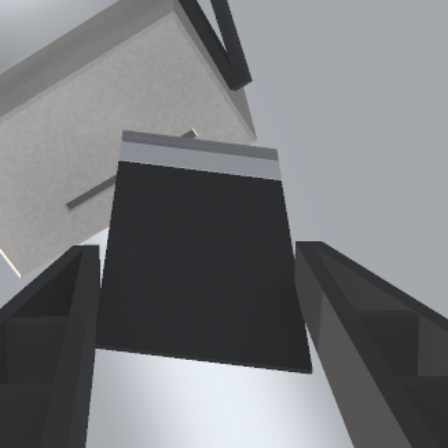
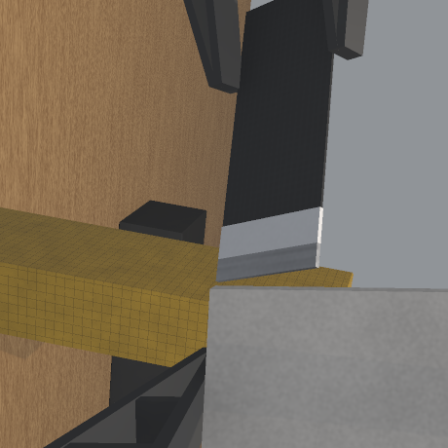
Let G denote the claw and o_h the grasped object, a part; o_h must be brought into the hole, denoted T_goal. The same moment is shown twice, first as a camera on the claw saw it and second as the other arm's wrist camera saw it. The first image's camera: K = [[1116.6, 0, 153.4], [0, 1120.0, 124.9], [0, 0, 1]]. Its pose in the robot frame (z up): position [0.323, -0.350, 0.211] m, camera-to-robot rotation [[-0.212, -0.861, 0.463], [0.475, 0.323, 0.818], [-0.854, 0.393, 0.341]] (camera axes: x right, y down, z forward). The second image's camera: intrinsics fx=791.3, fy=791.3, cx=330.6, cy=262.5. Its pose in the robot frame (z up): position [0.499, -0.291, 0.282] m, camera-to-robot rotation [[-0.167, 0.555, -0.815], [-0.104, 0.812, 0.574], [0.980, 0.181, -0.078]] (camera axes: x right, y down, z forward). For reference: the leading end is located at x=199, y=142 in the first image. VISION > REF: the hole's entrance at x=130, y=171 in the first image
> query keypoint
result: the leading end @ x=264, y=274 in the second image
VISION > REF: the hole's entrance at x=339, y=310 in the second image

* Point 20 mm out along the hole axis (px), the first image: x=129, y=230
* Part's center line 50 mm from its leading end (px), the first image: x=202, y=338
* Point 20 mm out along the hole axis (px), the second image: x=340, y=196
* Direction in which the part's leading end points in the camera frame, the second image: [-0.07, 0.96, -0.27]
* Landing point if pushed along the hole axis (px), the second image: x=263, y=309
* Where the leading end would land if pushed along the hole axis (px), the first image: x=197, y=127
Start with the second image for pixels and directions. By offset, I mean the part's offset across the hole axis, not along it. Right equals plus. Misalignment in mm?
-12 mm
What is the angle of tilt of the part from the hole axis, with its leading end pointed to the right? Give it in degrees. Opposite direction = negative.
-3
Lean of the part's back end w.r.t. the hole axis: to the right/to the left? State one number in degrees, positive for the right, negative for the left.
3
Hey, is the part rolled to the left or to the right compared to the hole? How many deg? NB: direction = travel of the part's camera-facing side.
Left, 39 degrees
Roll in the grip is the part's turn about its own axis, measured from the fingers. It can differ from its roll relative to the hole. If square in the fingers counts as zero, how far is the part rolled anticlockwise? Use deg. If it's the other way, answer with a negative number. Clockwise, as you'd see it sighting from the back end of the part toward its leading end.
-8
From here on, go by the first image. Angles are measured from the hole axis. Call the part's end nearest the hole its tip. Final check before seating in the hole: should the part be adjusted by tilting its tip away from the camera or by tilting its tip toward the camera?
It should be adjusted by tilting its tip 2° away from the camera.
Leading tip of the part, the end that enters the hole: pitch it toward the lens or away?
Away
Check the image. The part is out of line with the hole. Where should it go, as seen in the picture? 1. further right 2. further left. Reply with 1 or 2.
2
